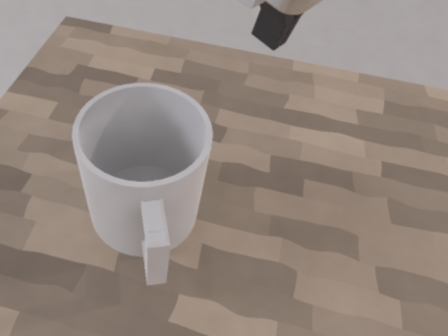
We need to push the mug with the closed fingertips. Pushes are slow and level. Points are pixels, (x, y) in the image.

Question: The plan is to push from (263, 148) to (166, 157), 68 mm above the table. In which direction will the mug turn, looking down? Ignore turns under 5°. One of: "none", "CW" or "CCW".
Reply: none

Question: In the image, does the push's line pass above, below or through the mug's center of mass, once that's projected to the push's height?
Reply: Through it
